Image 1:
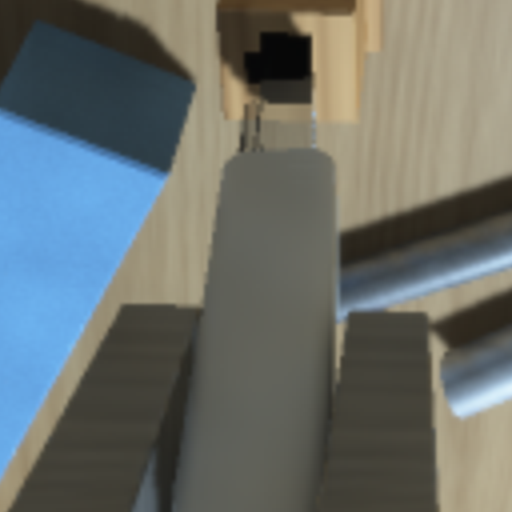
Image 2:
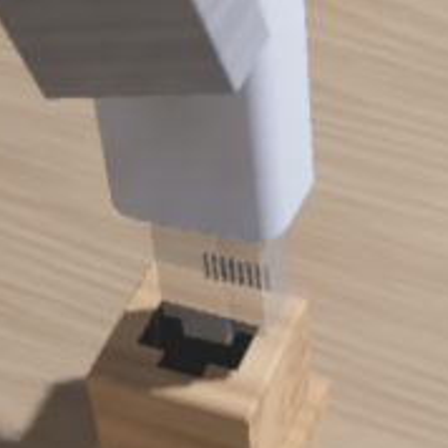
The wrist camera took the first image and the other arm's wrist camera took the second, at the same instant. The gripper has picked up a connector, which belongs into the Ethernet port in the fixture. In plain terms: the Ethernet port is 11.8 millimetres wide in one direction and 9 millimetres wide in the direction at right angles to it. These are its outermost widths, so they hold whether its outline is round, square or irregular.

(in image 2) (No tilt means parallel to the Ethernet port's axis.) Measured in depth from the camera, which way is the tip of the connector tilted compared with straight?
Toward the camera

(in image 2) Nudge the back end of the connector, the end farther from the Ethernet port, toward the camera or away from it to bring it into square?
Toward the camera

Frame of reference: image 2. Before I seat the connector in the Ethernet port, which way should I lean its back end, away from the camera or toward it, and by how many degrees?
Toward the camera, by 7 degrees.

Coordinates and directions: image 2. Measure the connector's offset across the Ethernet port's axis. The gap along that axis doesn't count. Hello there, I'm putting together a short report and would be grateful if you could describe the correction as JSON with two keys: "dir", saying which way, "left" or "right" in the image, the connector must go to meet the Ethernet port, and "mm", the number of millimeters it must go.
{"dir": "left", "mm": 3.3}

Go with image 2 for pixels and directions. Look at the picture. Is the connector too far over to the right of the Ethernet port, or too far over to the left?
right

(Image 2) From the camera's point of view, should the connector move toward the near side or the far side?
Toward the far side.

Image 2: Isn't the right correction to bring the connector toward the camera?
No
